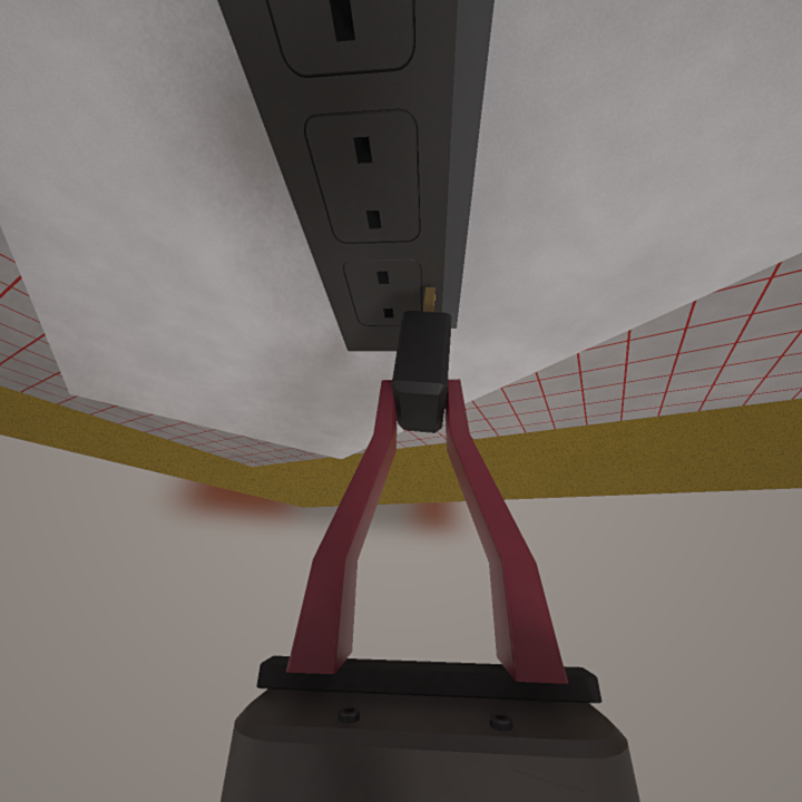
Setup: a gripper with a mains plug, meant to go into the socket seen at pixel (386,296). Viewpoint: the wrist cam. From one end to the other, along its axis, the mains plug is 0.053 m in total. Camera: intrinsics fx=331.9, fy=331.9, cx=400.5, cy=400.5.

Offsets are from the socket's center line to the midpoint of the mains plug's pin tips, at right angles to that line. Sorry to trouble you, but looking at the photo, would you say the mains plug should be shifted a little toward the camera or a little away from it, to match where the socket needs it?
toward
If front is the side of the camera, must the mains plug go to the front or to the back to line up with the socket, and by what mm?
To the front, 2 mm.
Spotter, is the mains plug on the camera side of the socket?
No
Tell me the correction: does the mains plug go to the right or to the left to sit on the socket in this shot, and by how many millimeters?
To the left, 20 millimeters
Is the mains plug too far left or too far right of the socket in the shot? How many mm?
Right, 20 mm
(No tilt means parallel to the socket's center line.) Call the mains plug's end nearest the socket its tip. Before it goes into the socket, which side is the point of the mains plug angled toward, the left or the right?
It's angled toward the right.
